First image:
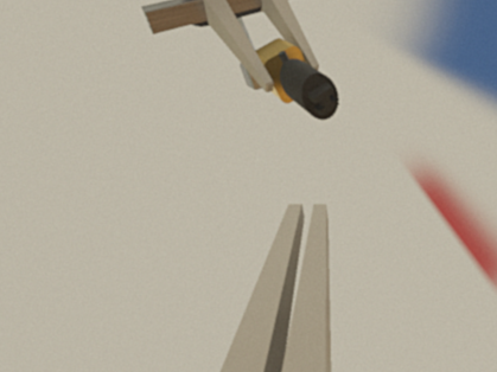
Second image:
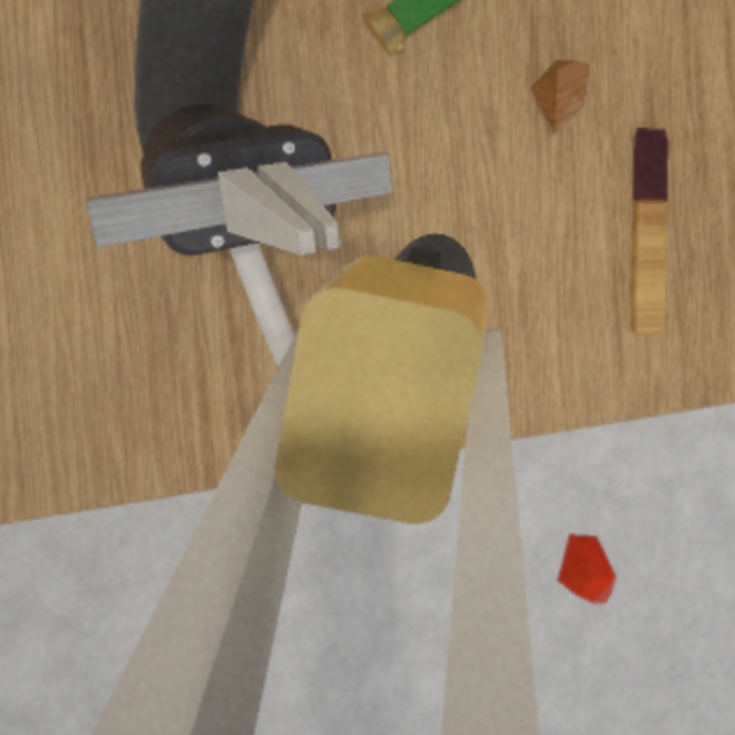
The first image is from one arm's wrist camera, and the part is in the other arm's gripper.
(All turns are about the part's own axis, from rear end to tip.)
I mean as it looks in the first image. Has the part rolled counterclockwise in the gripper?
Yes
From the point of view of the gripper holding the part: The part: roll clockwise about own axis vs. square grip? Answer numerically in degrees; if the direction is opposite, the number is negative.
12
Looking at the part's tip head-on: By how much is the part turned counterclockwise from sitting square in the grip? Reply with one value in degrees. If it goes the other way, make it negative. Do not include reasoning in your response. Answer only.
12
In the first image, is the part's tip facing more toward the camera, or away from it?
Toward
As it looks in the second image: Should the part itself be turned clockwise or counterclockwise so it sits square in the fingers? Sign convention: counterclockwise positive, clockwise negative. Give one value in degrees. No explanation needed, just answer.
12
